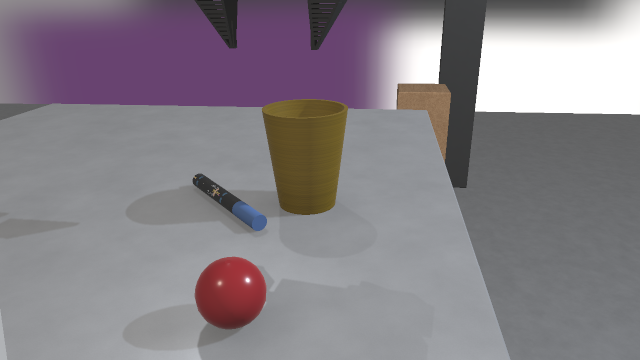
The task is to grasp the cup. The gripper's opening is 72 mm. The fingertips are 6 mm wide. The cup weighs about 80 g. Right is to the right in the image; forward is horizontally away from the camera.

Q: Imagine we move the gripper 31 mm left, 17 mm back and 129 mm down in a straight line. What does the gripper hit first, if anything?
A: The cup
